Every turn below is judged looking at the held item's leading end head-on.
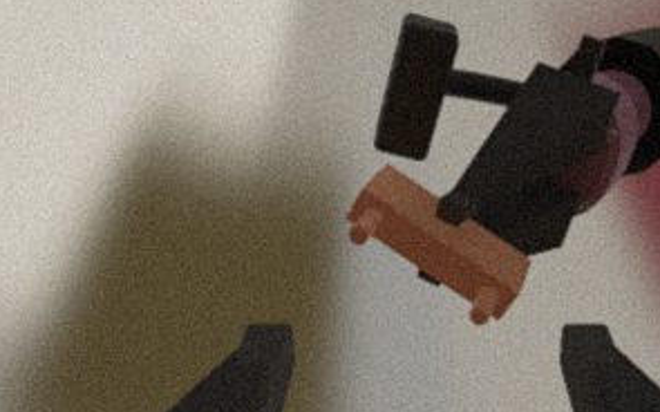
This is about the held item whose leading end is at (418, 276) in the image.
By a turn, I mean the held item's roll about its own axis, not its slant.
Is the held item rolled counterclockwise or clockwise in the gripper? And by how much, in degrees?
Clockwise, 15°
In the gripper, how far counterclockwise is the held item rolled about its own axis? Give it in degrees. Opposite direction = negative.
-15
